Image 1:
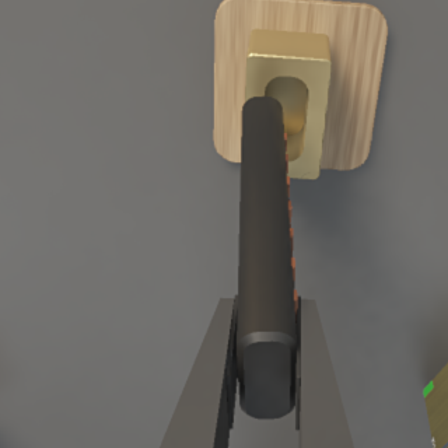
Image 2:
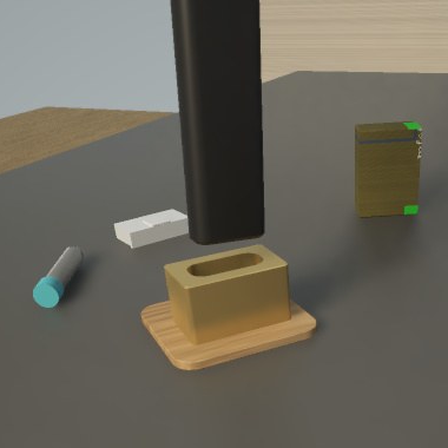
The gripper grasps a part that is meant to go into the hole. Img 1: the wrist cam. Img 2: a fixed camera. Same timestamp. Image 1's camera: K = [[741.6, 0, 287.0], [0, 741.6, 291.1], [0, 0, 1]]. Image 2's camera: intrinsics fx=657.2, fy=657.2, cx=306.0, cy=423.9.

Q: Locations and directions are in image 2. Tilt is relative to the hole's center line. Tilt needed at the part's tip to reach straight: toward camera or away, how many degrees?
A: Away, 5°

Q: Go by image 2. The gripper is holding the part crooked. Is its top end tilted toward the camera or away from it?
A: away

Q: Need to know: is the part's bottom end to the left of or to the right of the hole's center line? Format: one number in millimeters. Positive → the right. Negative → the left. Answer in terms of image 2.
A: 2.2

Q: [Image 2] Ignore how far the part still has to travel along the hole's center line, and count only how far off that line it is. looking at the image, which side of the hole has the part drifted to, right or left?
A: right

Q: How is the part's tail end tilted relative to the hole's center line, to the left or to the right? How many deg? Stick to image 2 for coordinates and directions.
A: right, 4°

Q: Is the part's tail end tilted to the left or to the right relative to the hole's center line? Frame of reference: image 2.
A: right

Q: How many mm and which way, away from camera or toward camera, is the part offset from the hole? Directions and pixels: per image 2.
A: 6.8 mm toward the camera.

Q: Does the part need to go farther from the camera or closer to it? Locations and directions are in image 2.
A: Farther from the camera, by 6.8 mm.

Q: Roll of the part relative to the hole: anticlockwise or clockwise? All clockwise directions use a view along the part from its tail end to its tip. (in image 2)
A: anticlockwise

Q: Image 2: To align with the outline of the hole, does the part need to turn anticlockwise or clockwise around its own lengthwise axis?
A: clockwise

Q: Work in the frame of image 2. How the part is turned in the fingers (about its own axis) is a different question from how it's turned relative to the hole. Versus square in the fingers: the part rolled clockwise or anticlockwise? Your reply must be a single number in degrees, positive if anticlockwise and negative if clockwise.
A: 0
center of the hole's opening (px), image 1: (284, 120)
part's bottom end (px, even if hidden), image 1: (262, 135)
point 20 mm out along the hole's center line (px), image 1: (283, 146)
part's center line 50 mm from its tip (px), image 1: (264, 227)
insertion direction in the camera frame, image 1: [0.01, -0.61, 0.79]
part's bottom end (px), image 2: (227, 238)
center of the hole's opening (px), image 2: (225, 264)
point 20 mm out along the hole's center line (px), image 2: (219, 216)
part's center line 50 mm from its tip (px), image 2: (220, 97)
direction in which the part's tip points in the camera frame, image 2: [-0.01, 0.86, 0.50]
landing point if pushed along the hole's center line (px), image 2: (231, 270)
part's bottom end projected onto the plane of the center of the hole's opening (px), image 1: (264, 118)

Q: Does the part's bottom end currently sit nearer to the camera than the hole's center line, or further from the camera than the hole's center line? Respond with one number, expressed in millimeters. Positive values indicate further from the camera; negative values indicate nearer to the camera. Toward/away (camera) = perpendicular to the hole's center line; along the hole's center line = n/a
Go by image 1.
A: -0.2

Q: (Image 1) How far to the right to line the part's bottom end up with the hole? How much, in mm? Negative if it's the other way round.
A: 7.2

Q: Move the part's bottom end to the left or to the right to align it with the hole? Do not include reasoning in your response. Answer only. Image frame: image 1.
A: right
